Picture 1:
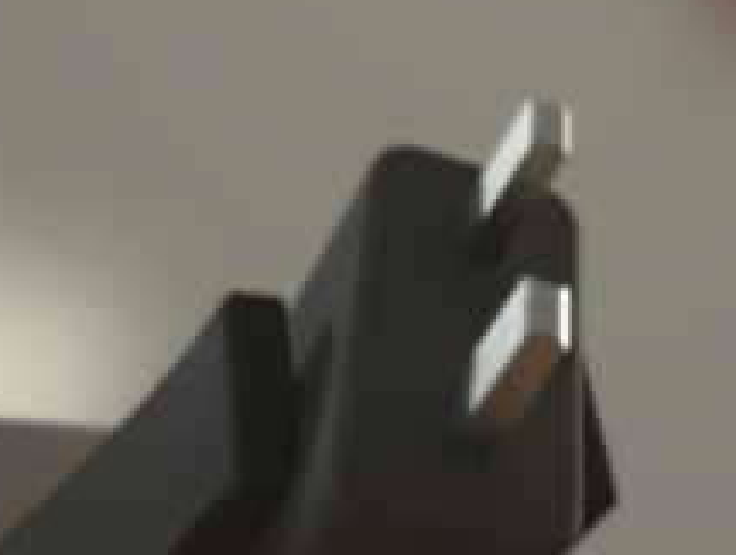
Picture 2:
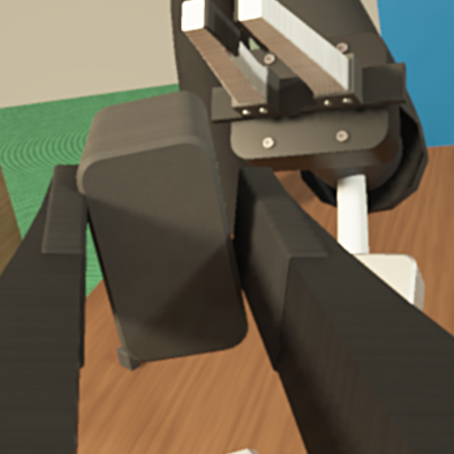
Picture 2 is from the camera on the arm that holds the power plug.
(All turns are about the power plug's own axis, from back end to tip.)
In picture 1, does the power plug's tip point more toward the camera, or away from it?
Toward
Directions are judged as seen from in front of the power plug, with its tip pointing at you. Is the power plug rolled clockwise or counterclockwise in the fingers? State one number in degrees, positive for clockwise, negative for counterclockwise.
15
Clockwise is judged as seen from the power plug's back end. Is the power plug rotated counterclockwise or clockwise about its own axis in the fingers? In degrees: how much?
15 degrees counterclockwise
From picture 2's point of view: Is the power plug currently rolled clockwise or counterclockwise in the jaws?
Counterclockwise
